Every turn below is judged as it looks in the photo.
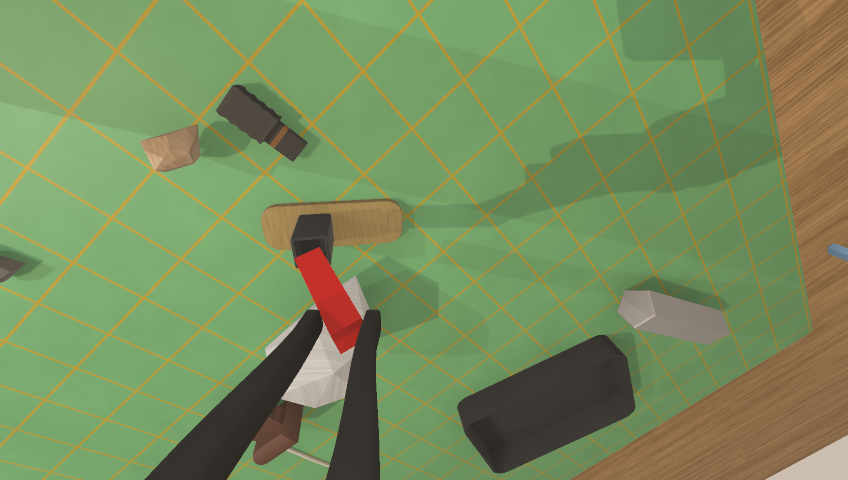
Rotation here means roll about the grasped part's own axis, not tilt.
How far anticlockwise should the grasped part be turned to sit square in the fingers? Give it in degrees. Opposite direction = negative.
-10
